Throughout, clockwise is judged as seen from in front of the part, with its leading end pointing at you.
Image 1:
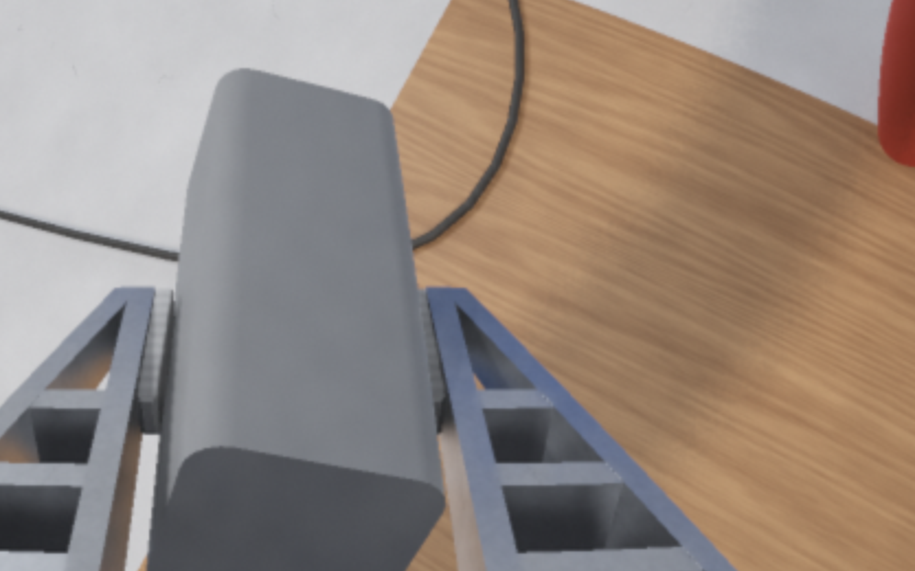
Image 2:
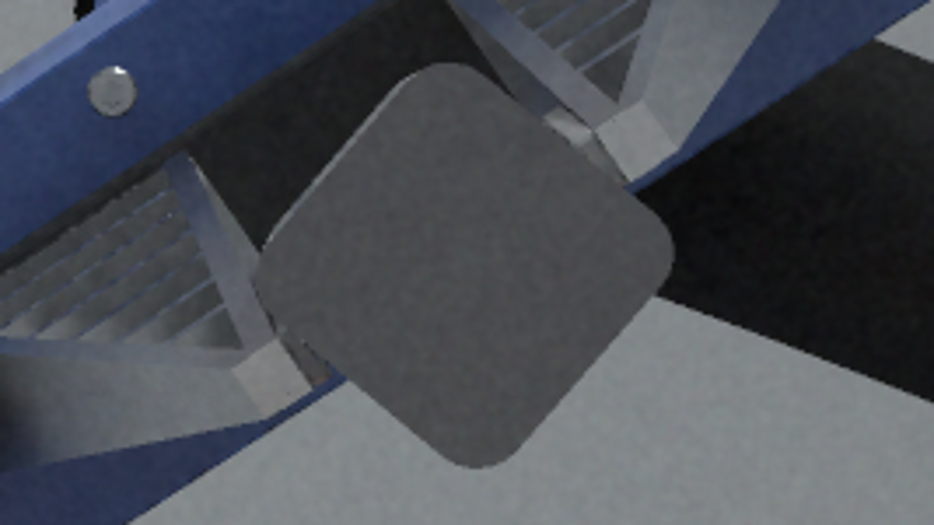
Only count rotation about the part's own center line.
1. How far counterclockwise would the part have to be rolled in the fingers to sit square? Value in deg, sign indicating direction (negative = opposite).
-16

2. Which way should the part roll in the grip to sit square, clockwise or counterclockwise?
clockwise

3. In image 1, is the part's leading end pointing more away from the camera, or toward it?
away
